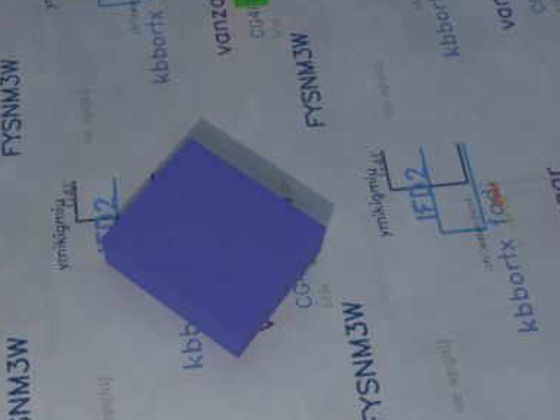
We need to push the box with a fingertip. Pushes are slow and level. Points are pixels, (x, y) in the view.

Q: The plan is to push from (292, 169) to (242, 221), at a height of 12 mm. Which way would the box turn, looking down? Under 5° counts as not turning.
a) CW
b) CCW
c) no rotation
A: c
